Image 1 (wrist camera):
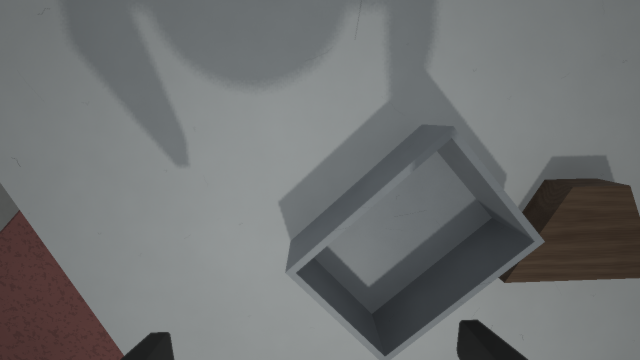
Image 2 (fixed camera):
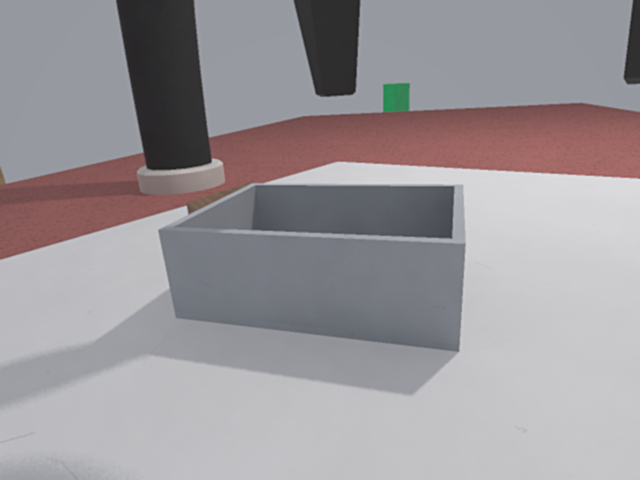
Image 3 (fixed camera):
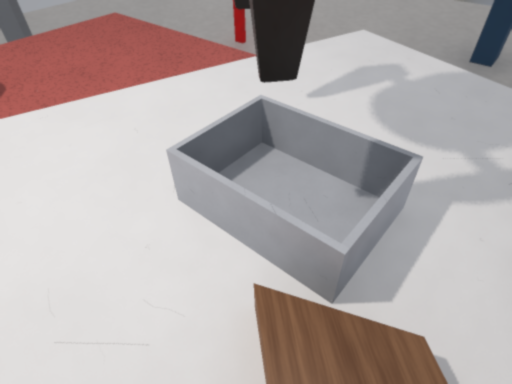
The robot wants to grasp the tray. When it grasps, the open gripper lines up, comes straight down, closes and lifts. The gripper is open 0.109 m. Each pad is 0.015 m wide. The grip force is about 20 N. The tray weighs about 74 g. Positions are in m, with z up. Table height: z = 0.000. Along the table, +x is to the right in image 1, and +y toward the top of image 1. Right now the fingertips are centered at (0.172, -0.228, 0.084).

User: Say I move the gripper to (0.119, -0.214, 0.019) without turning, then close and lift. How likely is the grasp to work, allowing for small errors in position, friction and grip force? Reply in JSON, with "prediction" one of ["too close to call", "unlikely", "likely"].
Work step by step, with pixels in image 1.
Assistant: Open fingertips: (131, 240) and (317, 234)
Their height above the table: 0.019 m
Way in: a finger hits the tray at (327, 245).
Answer: {"prediction": "unlikely"}

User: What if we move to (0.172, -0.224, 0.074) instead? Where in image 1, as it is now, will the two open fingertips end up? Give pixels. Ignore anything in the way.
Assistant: (182, 320) and (447, 309)

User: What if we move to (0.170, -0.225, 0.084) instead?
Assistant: (165, 340) and (453, 328)

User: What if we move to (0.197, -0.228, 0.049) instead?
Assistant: (257, 290) and (471, 282)

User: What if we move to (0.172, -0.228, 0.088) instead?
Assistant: (167, 356) and (463, 344)

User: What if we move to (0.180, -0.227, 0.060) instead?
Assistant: (215, 305) and (449, 296)

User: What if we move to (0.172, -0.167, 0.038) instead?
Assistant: (203, 167) and (424, 162)
